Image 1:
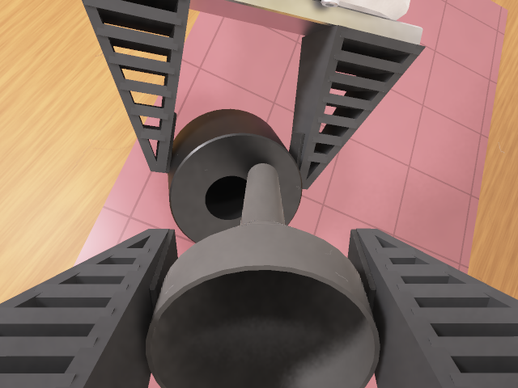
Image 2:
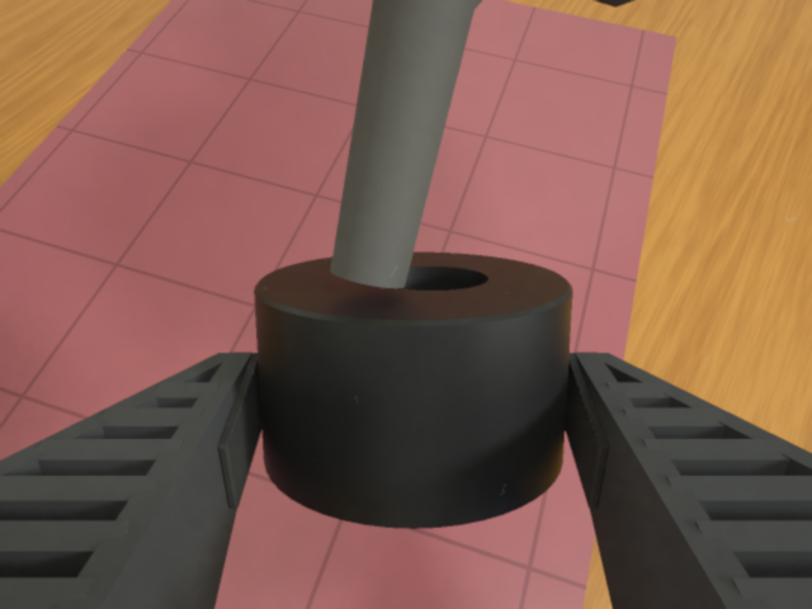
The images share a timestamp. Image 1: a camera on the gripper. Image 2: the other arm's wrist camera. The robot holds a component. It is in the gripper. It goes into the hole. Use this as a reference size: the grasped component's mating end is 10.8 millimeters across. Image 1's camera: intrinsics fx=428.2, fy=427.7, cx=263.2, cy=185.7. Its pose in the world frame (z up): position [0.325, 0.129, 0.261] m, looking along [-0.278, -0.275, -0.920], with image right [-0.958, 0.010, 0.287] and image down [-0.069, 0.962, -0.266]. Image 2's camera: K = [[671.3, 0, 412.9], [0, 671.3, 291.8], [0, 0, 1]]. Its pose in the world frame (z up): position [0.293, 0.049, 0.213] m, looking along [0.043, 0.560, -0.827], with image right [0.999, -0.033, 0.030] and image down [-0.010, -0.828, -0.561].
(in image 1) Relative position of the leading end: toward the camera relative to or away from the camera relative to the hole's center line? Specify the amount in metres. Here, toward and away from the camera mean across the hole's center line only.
toward, 0.0035 m
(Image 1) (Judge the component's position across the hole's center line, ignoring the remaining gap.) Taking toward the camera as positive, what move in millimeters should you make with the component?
-3.5 mm
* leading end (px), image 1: (262,177)
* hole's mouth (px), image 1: (230,198)
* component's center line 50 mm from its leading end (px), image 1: (262,301)
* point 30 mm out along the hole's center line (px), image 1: (249,260)
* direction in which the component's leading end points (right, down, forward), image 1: [0.00, -0.47, 0.88]
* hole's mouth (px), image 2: (431,277)
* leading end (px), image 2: (367,278)
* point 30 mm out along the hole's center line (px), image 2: (432,26)
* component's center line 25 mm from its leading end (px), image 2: (413,53)
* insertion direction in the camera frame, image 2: [0.00, 0.97, 0.23]
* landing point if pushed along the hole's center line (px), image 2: (367,293)
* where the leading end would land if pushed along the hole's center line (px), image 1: (261,174)
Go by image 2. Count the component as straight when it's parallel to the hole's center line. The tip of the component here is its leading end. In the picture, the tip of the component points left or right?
left
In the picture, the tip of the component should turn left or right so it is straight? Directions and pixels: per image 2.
right
